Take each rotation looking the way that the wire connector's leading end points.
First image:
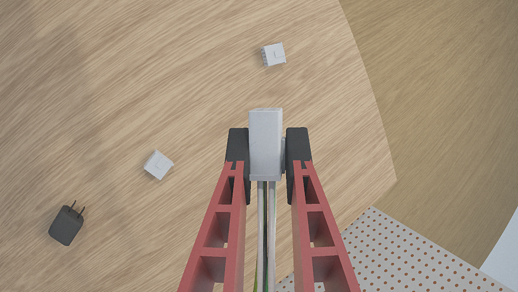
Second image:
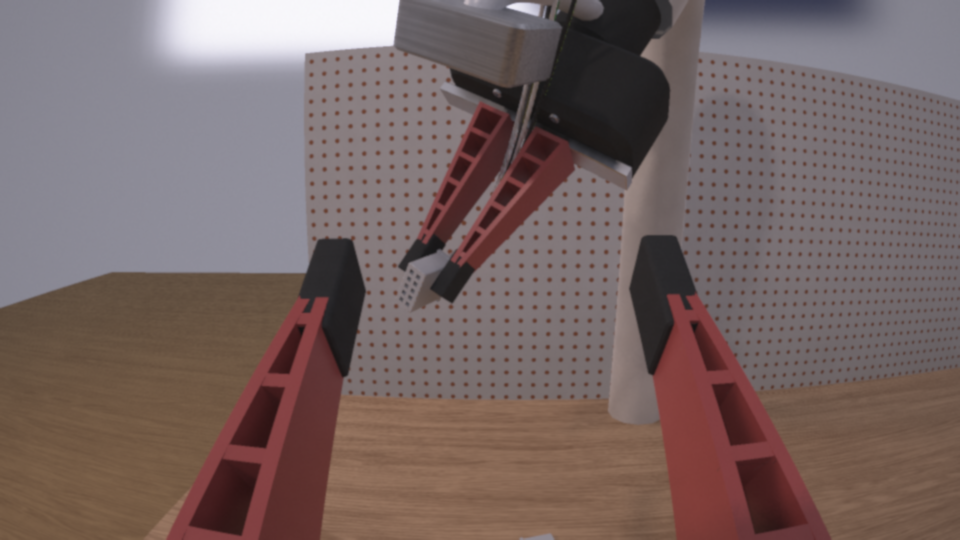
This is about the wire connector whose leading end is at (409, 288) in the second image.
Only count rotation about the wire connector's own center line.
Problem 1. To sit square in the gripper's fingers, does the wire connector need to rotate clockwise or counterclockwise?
clockwise
